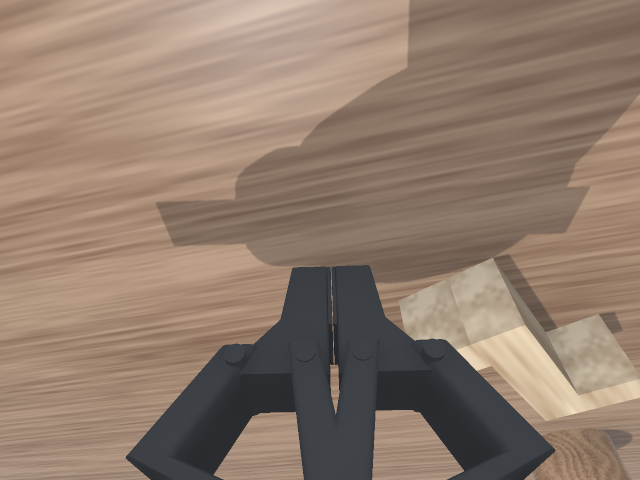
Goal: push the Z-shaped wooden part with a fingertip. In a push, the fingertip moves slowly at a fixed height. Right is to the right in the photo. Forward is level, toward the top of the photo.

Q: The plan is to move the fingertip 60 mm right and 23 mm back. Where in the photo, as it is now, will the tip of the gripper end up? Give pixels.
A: (512, 333)

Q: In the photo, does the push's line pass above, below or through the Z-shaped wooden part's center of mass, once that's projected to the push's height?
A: Above it

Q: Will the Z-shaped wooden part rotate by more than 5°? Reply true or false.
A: true

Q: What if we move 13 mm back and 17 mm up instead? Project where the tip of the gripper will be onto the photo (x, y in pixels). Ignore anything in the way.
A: (332, 366)

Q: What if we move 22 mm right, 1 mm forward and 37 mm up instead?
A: (439, 422)

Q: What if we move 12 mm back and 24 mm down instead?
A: (329, 259)

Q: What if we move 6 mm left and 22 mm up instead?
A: (308, 358)

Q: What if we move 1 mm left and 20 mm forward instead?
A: (329, 239)

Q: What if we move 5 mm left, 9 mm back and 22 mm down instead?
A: (314, 257)

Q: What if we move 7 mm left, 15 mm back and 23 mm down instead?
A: (309, 266)
